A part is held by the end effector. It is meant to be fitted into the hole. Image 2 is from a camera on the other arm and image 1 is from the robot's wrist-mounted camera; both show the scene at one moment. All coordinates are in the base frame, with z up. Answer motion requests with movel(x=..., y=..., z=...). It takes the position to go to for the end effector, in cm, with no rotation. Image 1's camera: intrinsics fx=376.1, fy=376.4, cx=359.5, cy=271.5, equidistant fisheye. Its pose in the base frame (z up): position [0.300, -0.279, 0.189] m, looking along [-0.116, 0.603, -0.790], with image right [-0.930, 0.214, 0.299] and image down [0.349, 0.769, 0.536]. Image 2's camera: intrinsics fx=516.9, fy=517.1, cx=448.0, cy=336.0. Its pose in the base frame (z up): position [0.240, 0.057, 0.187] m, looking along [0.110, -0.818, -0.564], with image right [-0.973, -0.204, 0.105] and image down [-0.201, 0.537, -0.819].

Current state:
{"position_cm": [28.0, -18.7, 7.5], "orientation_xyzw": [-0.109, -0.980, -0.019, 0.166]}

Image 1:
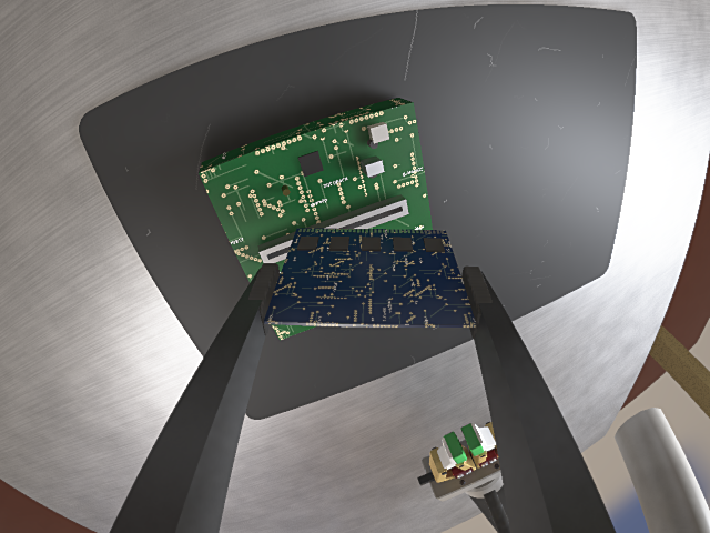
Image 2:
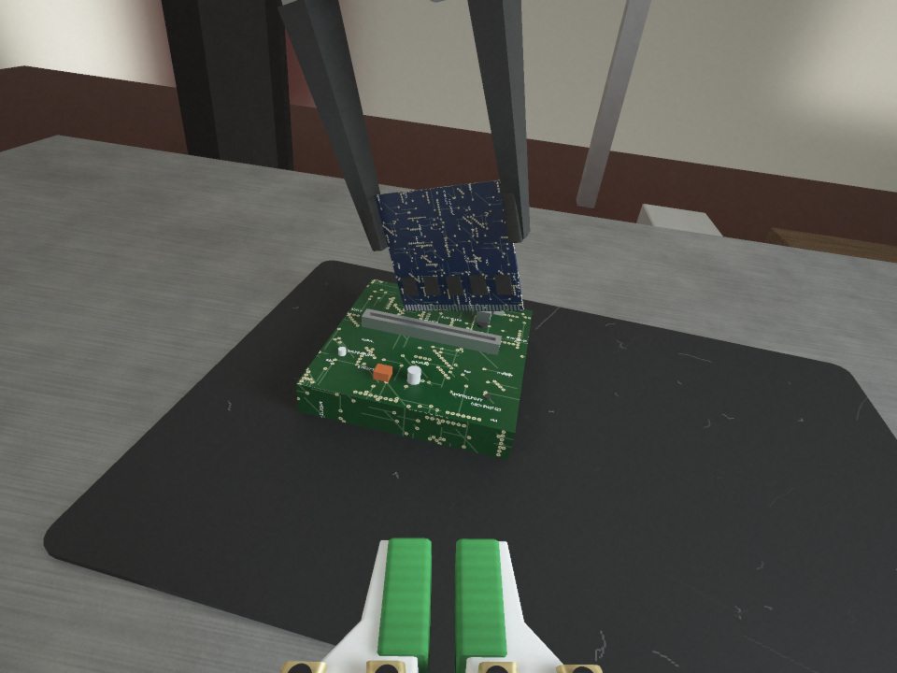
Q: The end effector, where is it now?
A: [28.0, -18.7, 7.5]
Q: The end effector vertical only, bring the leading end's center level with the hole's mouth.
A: movel(x=28.0, y=-18.7, z=6.2)
